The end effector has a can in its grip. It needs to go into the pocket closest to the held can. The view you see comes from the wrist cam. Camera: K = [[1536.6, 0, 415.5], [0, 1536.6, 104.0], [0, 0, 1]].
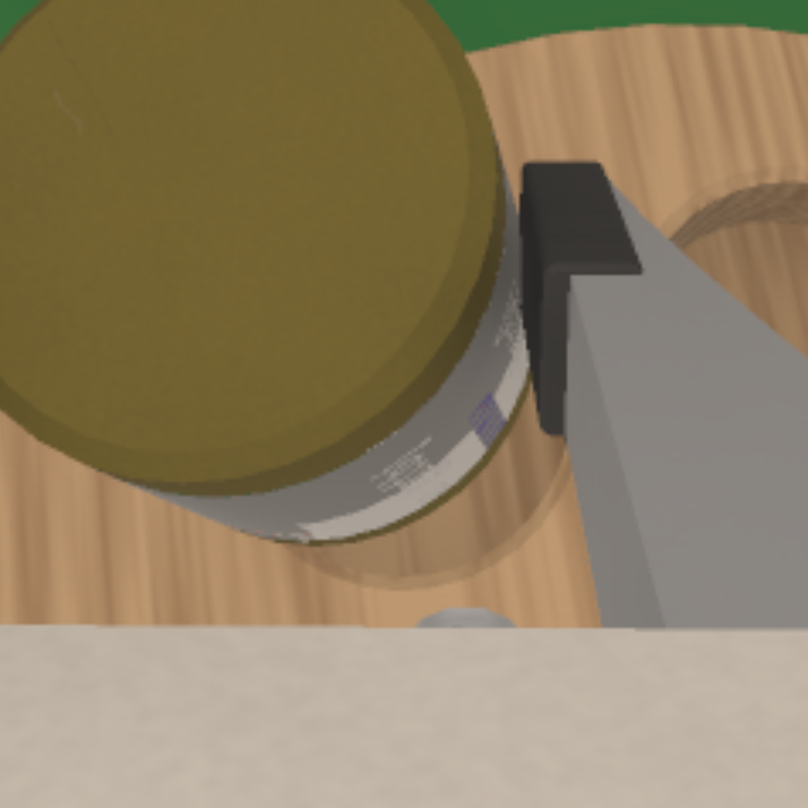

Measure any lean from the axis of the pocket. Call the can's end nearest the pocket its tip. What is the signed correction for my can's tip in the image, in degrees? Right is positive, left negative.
-6°
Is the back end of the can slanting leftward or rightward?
It slants leftward.
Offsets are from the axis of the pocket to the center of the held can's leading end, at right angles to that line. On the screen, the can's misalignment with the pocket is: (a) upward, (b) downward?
(b) downward
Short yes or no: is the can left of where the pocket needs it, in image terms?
Yes
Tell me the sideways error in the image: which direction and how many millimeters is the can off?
Left, 5.0 mm
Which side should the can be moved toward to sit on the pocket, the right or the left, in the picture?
right
